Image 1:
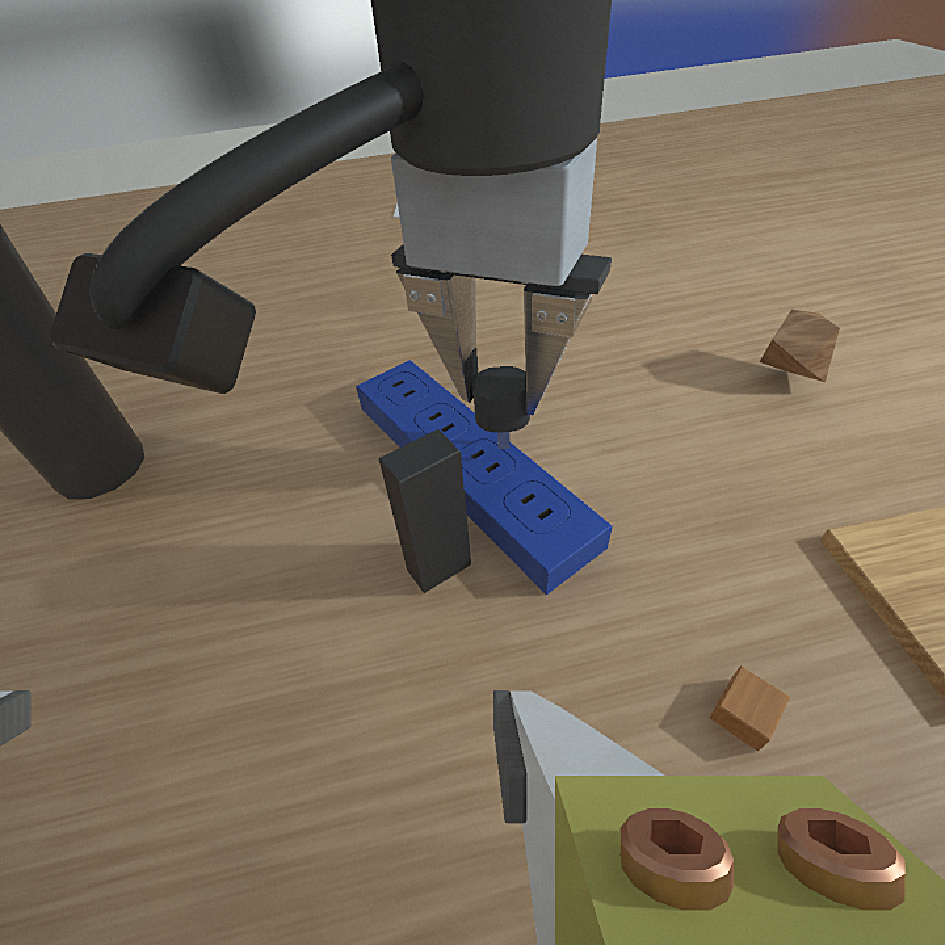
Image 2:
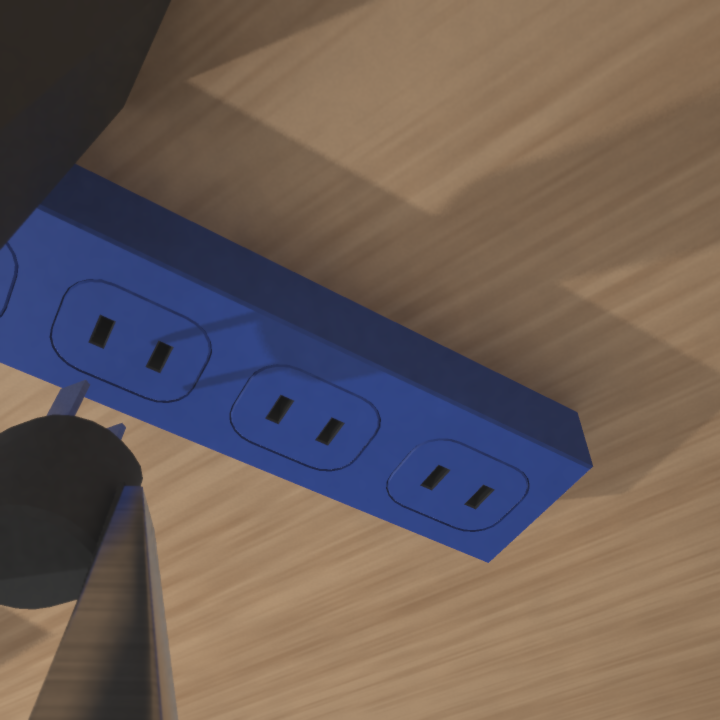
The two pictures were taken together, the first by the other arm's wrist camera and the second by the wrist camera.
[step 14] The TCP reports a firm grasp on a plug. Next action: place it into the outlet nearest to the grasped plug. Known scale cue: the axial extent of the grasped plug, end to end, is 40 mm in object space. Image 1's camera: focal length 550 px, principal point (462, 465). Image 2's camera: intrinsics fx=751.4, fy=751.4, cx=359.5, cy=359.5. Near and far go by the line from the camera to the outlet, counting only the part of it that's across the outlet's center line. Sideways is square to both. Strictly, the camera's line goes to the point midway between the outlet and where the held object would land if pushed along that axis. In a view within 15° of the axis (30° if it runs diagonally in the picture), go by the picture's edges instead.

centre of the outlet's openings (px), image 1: (485, 460)
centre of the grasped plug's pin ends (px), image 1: (503, 439)
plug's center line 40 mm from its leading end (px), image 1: (501, 380)
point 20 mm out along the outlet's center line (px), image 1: (484, 434)
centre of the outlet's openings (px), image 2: (130, 344)
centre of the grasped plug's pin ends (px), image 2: (94, 407)
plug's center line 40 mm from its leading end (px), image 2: (21, 565)
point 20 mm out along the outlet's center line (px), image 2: (101, 406)
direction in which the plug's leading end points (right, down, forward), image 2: [0.03, -0.61, 0.79]
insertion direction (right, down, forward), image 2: [0.04, -0.60, 0.80]
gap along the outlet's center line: 9.2 mm
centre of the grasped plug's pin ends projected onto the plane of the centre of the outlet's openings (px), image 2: (108, 379)
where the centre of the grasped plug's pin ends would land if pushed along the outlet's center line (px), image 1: (503, 451)
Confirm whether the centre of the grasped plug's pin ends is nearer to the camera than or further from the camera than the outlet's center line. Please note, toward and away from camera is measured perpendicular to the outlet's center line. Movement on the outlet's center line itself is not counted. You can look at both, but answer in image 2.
further
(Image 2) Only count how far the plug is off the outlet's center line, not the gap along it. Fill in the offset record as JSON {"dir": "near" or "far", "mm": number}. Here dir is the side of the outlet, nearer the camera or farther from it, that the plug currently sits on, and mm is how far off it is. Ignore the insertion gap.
{"dir": "far", "mm": 11.8}
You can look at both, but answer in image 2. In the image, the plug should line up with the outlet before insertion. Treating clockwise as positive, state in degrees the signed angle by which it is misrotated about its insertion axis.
+37°
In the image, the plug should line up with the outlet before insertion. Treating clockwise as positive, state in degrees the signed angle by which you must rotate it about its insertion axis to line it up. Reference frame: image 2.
-37°
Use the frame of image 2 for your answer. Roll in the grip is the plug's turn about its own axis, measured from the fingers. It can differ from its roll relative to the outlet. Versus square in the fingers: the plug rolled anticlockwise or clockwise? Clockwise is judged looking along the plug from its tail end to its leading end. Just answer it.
anticlockwise
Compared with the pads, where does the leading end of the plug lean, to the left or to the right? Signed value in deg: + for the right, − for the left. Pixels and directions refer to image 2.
0
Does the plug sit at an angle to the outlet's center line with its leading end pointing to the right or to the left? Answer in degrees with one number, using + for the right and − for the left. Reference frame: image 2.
-1
